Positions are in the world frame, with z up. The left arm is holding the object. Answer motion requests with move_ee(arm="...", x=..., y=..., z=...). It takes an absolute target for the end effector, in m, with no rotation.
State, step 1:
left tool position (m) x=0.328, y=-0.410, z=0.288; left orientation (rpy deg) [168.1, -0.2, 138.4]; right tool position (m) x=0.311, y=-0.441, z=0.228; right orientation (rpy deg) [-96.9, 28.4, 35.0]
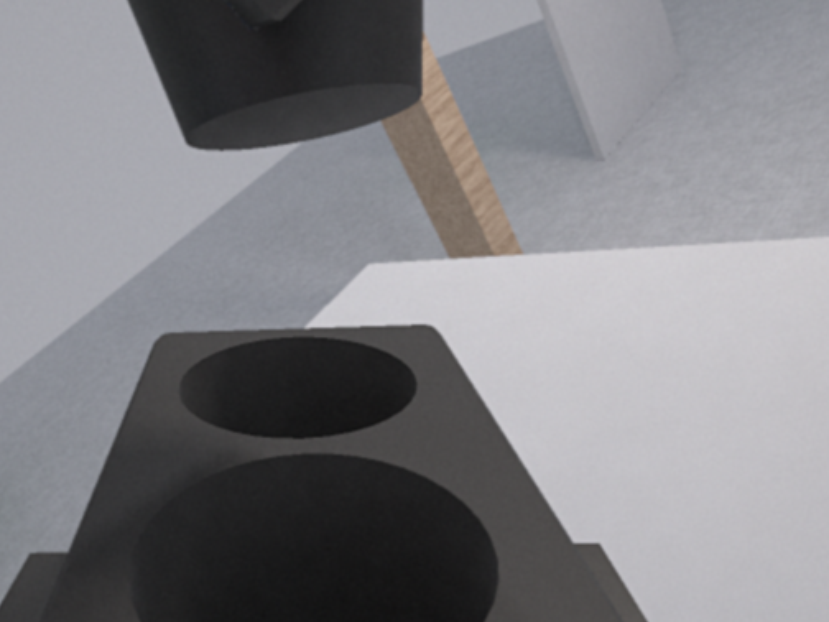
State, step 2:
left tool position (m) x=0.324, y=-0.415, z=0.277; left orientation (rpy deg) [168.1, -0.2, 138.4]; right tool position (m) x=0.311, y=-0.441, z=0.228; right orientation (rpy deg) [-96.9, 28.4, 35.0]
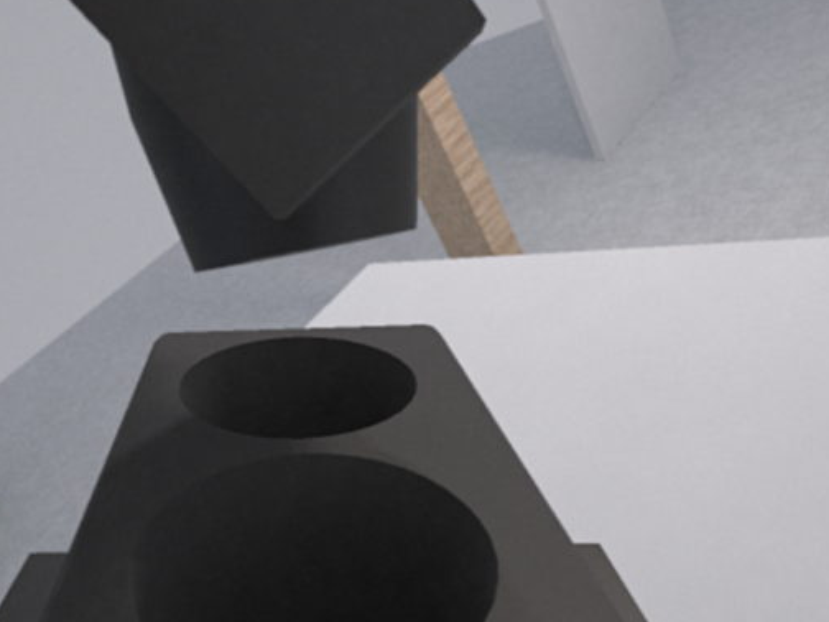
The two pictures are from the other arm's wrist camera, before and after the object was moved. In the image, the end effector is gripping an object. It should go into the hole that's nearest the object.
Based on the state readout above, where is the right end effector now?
x=0.311, y=-0.441, z=0.228
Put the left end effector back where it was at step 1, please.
move_ee(arm="left", x=0.328, y=-0.410, z=0.288)
